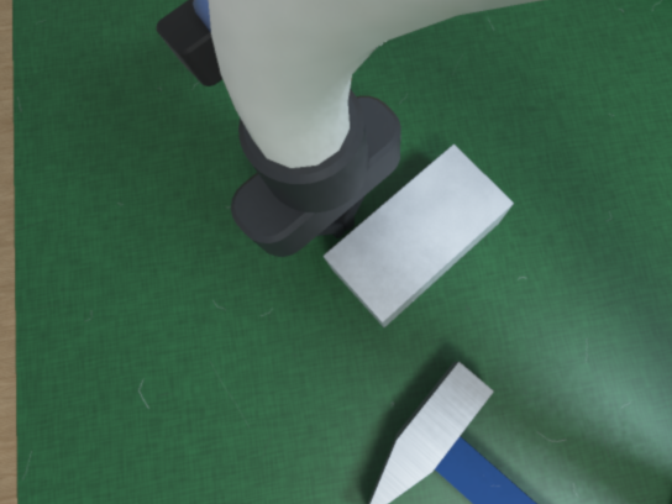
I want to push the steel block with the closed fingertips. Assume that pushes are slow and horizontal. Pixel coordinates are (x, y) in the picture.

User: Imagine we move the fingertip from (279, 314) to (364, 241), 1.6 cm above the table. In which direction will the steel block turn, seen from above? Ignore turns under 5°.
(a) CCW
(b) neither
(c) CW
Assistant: c
